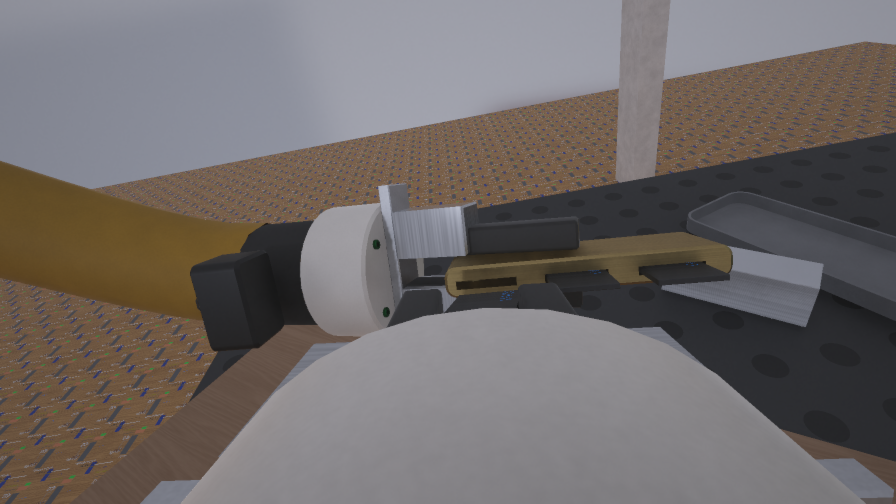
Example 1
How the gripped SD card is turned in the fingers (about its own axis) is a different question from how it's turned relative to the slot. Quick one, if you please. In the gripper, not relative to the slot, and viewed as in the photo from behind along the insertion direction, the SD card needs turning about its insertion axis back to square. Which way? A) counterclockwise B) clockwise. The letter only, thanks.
B
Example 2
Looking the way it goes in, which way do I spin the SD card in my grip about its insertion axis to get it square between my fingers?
Clockwise
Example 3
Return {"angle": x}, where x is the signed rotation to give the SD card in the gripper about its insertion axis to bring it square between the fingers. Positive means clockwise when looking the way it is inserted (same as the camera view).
{"angle": 4}
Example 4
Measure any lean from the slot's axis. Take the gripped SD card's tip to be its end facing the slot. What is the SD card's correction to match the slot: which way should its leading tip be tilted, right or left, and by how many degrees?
Left, 6 degrees
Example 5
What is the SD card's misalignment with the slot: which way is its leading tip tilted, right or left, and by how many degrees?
Right, 6 degrees
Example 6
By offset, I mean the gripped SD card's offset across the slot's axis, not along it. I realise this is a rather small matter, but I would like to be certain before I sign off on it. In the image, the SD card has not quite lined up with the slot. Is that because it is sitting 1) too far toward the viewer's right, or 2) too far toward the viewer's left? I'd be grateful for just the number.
1
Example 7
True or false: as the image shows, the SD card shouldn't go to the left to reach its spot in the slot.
False
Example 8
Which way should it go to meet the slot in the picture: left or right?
Left
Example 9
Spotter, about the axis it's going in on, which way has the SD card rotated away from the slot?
Counterclockwise
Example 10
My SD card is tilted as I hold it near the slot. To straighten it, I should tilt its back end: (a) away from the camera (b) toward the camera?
a
